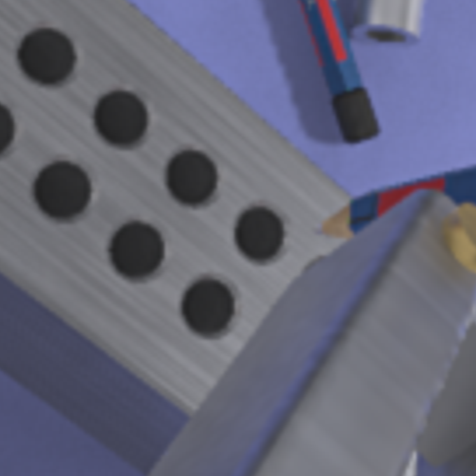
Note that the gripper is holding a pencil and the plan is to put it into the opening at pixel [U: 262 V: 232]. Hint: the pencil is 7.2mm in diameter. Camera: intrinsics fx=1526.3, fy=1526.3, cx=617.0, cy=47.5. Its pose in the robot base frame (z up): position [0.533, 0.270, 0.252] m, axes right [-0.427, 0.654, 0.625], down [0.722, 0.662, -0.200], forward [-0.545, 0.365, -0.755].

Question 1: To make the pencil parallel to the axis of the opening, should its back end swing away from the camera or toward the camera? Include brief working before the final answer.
If it were straight, the pencil would be seen about 28° from end-on
It's seen about 31° from end-on
Its back end leans 31 - 28 = 3° away from the camera, so its leading end points toward the camera
Answer: toward

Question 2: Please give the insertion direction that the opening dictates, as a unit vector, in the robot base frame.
[0.00, 0.00, -1.00]

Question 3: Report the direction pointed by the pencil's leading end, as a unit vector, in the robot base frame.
[0.04, -0.04, -1.00]

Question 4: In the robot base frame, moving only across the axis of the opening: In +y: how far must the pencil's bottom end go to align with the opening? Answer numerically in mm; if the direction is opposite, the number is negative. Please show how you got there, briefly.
Move down in the image ≈ -1.4 mm, along [0.64, 0.77, 0.00]
Move away from the camera ≈ 6.0 mm, along [-0.77, 0.64, 0.00]
y: -1.4 × 0.77 + 6.0 × 0.64 = 2.8 mm
Answer: 2.8

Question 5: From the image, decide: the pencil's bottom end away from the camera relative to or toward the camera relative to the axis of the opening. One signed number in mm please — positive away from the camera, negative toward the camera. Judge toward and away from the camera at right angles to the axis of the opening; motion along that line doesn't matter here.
-6.0

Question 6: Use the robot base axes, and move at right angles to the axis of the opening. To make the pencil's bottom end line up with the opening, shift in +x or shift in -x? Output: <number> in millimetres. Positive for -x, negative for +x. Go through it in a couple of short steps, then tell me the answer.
Move down in the image ≈ -1.4 mm, along [0.64, 0.77, 0.00]
Move away from the camera ≈ 6.0 mm, along [-0.77, 0.64, 0.00]
x: -1.4 × 0.64 + 6.0 × -0.77 = -5.5 mm
Answer: 5.5

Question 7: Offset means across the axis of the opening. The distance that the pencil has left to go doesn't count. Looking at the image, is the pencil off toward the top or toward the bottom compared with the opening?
It's off toward the bottom of the image.

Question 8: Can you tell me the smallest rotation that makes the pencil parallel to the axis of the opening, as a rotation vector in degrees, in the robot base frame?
[2, 2, 0]
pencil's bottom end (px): (315, 230)
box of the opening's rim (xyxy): [237, 205, 287, 260]
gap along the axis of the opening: 26.7 mm
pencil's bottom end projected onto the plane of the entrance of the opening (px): (226, 251)
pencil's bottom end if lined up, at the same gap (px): (353, 210)
